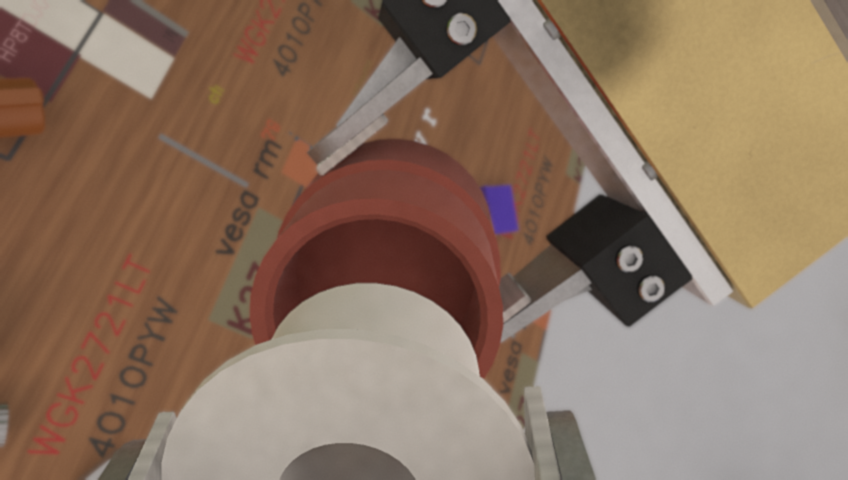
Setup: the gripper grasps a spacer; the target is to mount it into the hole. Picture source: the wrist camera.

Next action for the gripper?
Swing the spacer's rear end 3° toward the viewer, pivoting on its leading end. Shift the spacer 1 mm to the left and 3 mm toward the viewer. Then slide it straight in.

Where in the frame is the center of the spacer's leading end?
(372, 379)

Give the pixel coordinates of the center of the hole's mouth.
(376, 321)

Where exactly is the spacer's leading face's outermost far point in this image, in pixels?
(354, 462)

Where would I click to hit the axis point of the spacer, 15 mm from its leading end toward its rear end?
(359, 447)

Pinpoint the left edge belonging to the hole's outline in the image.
(272, 300)

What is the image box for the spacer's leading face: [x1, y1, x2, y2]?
[265, 283, 478, 464]

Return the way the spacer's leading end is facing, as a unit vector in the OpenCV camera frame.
[0.03, -0.37, 0.93]

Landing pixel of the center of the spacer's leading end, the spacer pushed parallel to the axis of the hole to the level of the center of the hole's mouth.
(379, 339)

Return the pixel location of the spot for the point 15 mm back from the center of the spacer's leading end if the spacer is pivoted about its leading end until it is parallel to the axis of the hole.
(360, 441)

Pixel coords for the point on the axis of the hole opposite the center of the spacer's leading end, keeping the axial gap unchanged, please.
(367, 359)
